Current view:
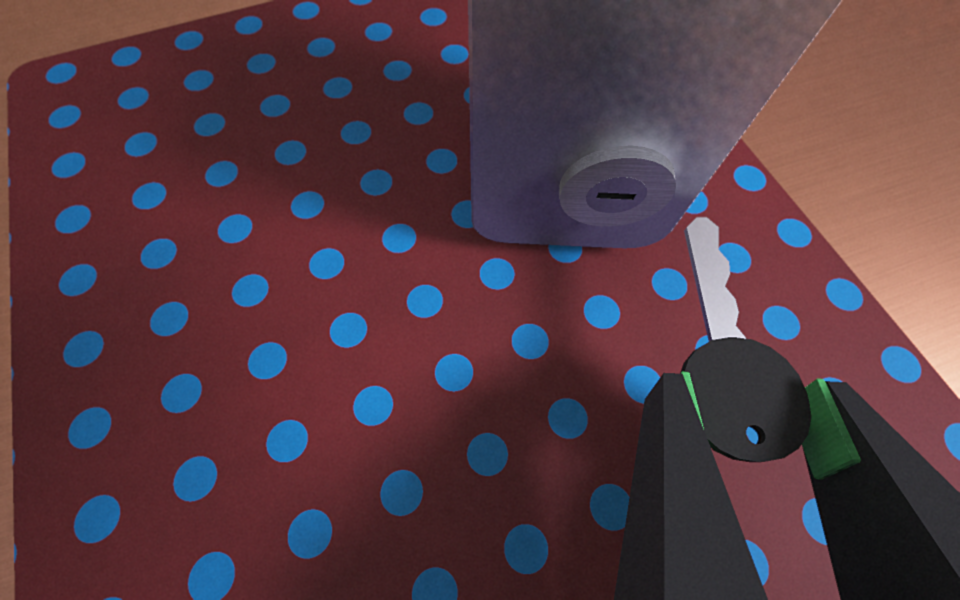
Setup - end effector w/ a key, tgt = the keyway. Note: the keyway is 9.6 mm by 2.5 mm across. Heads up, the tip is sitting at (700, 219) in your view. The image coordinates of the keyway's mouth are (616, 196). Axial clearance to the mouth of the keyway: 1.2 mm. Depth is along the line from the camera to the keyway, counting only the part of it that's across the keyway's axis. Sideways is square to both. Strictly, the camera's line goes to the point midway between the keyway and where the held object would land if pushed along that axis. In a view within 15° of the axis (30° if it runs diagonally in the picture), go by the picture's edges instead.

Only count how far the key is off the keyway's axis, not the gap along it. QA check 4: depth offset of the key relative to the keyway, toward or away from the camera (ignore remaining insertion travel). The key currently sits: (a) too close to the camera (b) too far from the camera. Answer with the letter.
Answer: b

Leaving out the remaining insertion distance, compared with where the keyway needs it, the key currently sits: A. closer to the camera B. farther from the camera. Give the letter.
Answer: B

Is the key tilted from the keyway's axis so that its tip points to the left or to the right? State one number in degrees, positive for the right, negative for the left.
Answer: -3

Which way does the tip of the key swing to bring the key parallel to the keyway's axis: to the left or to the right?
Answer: Right
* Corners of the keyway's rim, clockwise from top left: (598, 192), (636, 193), (633, 199), (595, 198)
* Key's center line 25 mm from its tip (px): (720, 305)
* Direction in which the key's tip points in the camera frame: [-0.01, -0.92, 0.40]
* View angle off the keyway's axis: 54 degrees
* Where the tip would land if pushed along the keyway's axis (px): (699, 215)
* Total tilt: 3 degrees
